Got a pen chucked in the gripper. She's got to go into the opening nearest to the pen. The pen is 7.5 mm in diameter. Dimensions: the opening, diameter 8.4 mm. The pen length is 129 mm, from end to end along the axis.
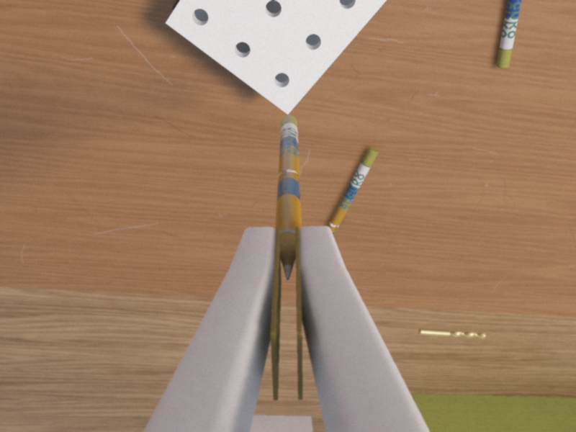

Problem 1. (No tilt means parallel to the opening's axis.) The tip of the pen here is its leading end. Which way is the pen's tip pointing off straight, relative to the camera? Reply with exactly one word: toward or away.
away
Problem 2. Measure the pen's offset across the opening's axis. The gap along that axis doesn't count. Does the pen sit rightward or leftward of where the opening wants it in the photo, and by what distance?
Rightward, 3.3 mm
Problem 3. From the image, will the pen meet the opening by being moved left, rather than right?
Yes
